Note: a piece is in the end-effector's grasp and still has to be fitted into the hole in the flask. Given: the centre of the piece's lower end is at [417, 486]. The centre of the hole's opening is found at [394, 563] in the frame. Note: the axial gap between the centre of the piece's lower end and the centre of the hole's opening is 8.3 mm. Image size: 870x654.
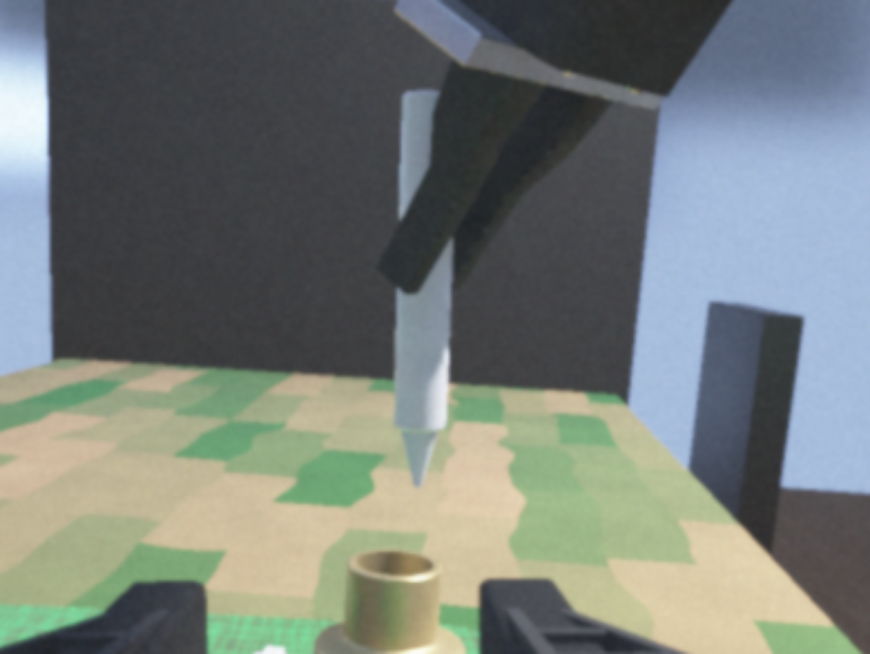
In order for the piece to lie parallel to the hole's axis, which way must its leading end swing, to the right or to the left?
Left

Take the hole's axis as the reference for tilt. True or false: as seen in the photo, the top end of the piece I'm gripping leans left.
True

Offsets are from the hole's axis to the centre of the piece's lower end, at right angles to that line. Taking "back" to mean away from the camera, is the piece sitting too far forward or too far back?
too far back

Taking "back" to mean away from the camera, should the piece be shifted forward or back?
forward

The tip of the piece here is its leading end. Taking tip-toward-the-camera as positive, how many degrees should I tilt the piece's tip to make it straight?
3 degrees

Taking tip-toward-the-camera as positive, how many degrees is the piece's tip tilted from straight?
-3 degrees

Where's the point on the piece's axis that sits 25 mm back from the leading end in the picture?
[420, 390]

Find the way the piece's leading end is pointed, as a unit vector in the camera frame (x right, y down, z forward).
[-0.03, 0.97, 0.26]

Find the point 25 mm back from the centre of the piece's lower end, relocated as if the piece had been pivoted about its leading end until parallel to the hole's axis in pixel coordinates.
[423, 390]

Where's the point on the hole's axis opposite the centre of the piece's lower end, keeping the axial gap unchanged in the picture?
[396, 526]

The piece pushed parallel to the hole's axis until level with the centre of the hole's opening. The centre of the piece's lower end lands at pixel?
[415, 517]

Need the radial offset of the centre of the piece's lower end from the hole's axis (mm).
38.9
